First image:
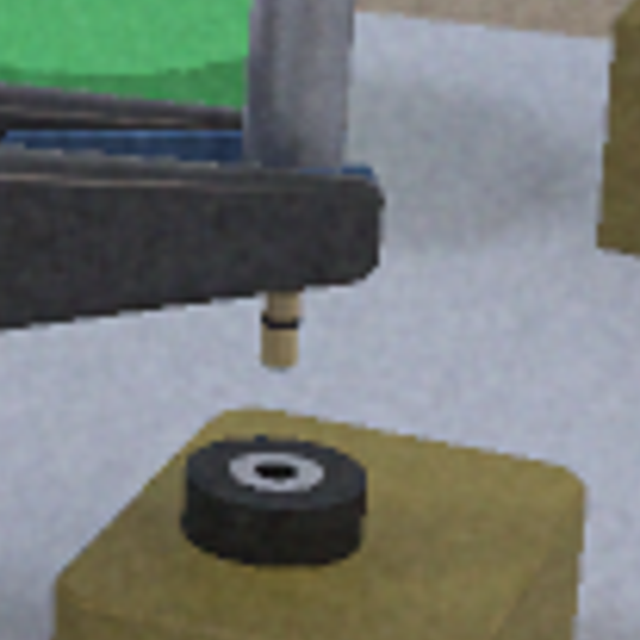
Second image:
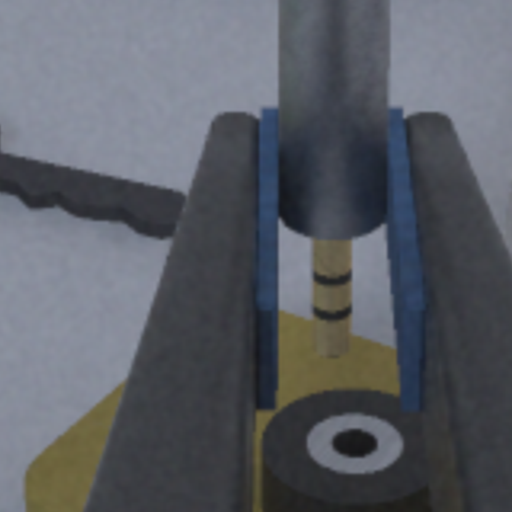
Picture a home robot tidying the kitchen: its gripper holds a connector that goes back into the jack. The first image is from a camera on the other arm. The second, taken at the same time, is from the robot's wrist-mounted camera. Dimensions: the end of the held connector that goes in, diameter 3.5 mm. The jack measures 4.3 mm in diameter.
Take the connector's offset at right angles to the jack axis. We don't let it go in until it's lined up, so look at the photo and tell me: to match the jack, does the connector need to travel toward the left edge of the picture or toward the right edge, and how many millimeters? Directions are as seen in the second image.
Toward the right edge, 2 mm

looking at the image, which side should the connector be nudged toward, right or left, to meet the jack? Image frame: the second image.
right
